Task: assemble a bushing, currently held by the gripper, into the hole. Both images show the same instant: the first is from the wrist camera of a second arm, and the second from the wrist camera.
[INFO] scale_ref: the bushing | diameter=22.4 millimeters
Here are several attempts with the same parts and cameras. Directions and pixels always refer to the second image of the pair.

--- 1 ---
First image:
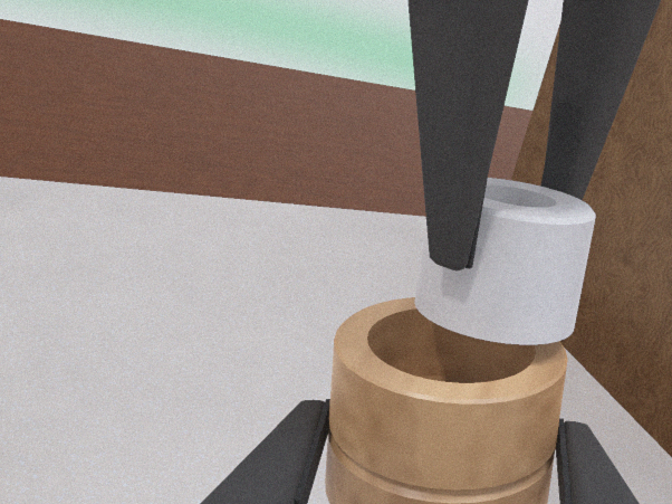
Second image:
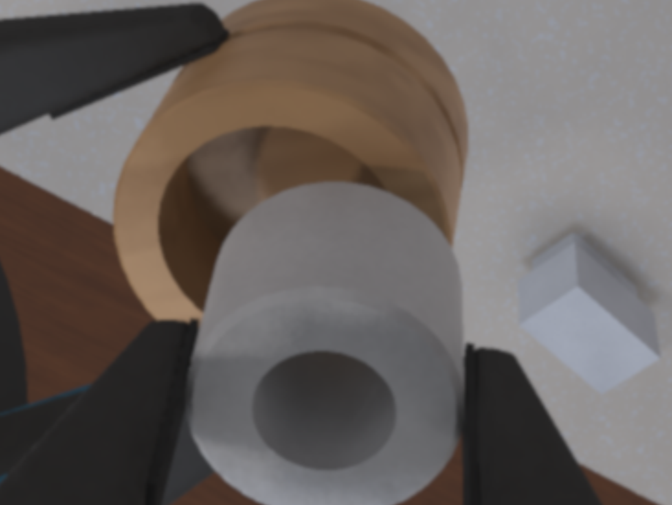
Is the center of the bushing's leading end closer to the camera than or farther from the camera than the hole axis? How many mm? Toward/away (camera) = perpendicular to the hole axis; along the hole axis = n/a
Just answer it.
1.2 mm farther
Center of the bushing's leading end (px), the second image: (337, 291)
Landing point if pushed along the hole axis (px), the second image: (343, 271)
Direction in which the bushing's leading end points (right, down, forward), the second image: [0.03, -0.36, 0.93]

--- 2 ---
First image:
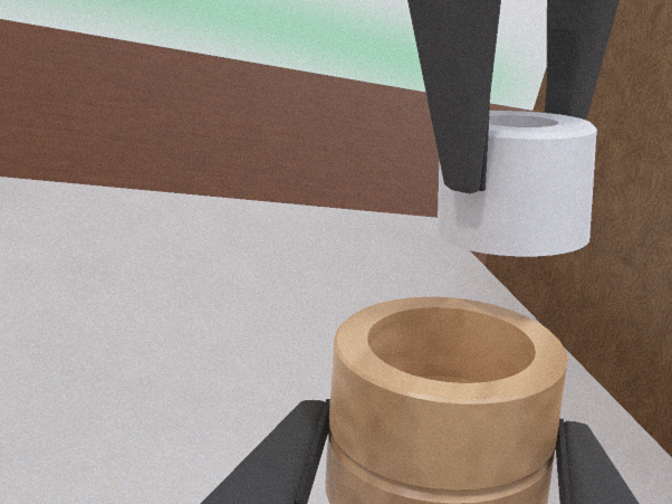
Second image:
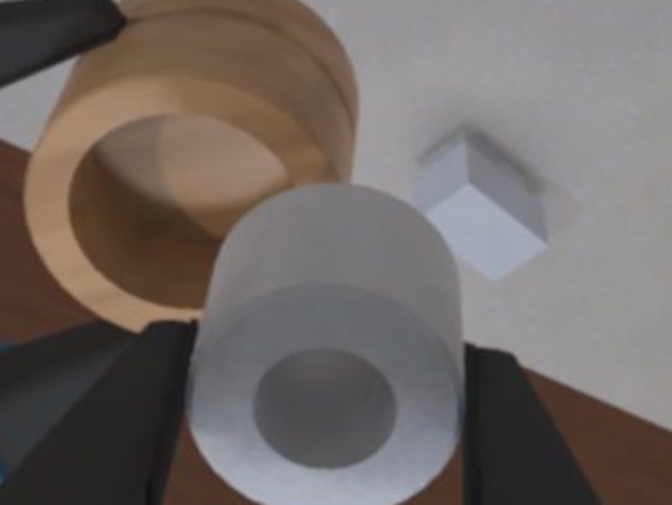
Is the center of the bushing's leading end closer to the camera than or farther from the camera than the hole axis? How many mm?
3.1 mm closer
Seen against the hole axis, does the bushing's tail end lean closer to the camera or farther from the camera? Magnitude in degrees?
5 degrees closer
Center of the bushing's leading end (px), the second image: (336, 292)
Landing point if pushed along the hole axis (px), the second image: (345, 218)
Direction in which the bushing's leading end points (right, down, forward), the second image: [0.02, -0.34, 0.94]

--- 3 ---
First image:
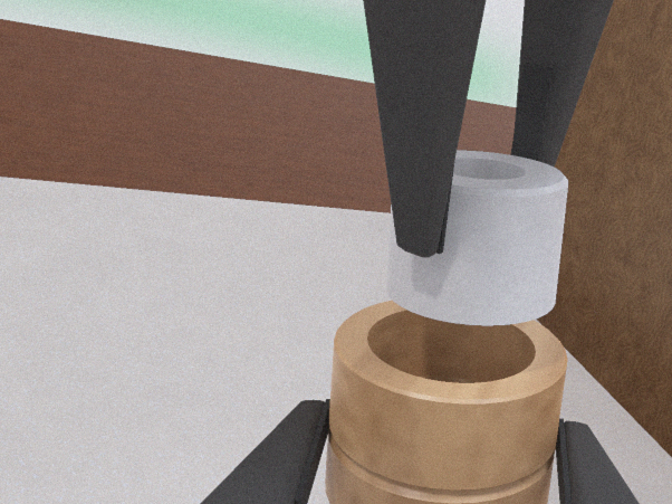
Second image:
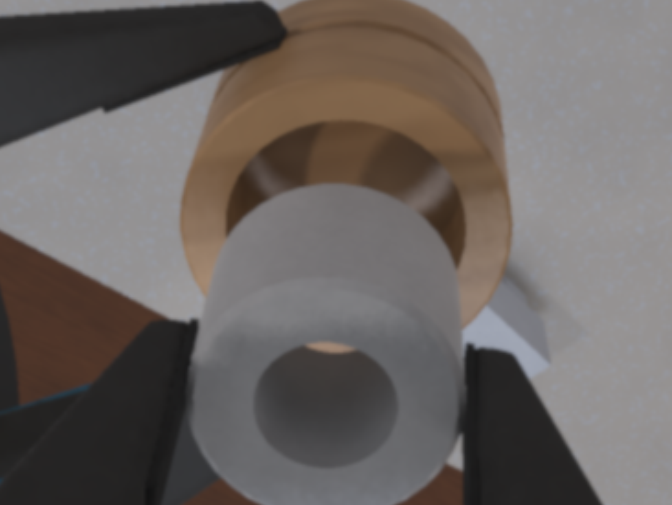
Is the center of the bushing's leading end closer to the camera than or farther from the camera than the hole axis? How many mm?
2.3 mm farther
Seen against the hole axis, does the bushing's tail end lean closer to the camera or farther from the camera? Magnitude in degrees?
2 degrees closer
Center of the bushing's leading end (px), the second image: (335, 296)
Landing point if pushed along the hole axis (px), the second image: (340, 250)
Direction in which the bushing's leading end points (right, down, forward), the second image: [0.01, -0.30, 0.96]

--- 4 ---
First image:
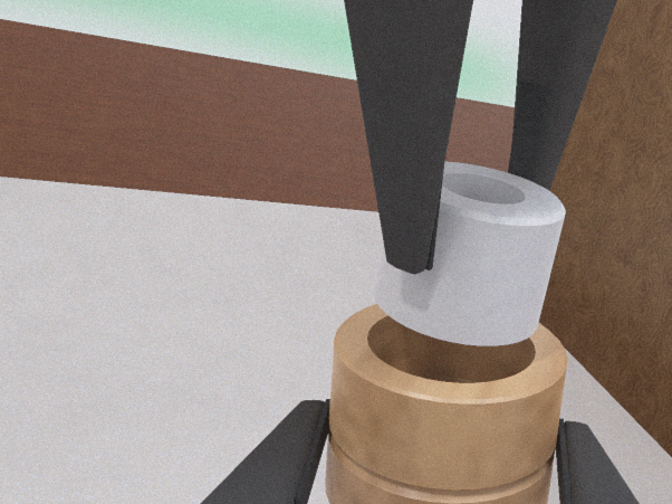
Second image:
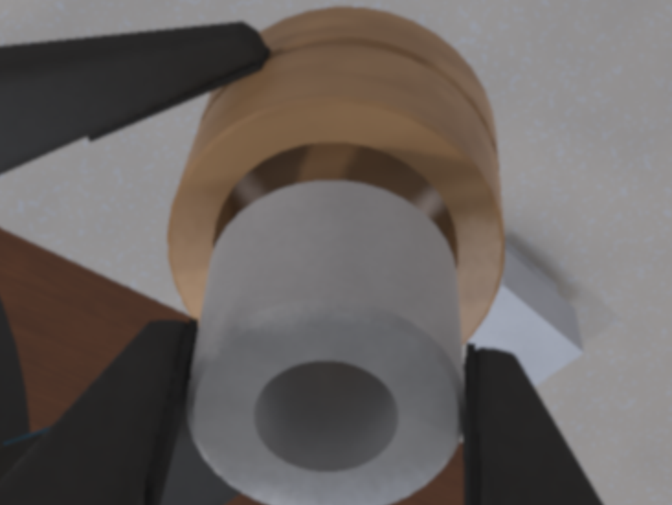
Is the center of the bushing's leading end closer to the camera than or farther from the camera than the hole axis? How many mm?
0.1 mm farther
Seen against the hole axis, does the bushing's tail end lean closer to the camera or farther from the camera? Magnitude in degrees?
5 degrees farther
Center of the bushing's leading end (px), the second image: (332, 284)
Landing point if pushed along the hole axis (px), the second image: (336, 252)
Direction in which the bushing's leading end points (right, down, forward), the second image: [-0.01, -0.43, 0.90]

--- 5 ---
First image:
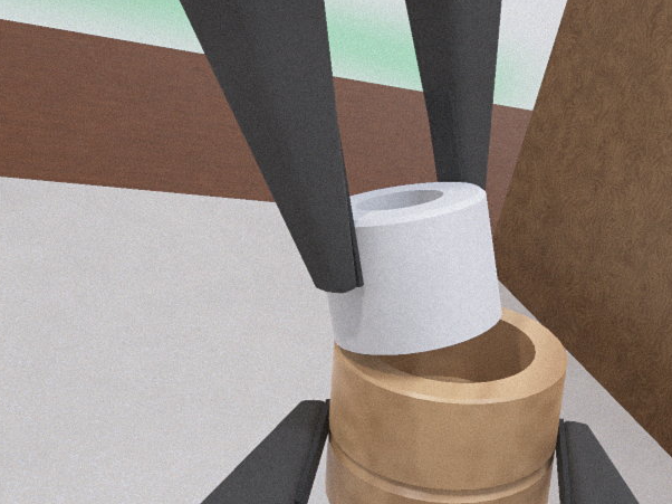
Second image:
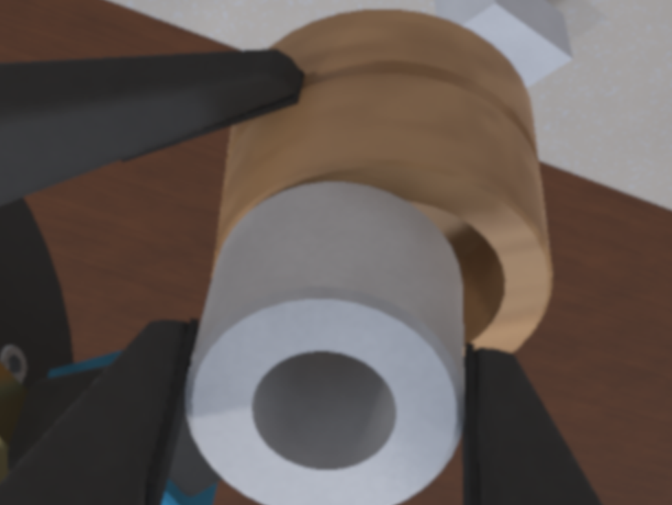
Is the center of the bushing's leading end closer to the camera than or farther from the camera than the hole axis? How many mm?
3.1 mm closer
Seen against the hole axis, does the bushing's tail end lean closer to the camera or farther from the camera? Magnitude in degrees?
14 degrees closer
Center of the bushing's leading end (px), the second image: (337, 291)
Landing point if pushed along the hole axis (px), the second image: (338, 264)
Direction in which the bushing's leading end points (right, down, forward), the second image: [0.03, -0.36, 0.93]

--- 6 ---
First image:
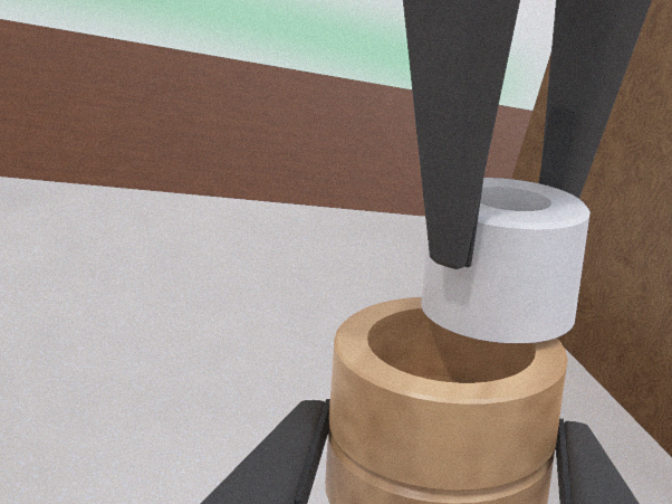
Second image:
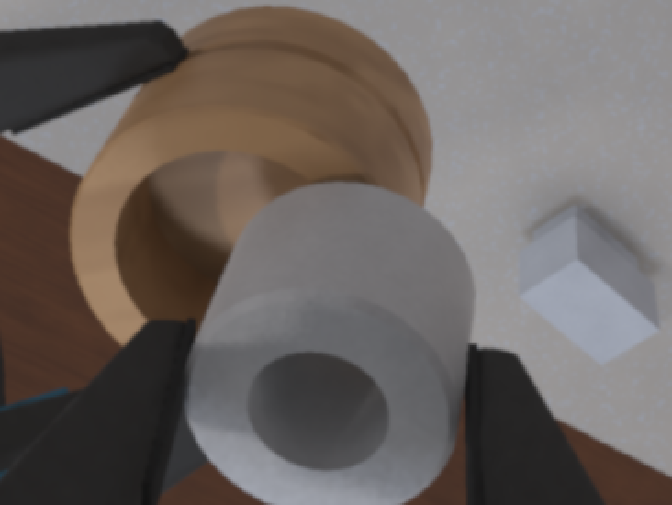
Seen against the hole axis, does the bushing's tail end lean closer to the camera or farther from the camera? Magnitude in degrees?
0 degrees
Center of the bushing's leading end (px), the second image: (351, 290)
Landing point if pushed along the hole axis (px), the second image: (353, 280)
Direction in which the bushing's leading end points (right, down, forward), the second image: [0.13, -0.36, 0.92]
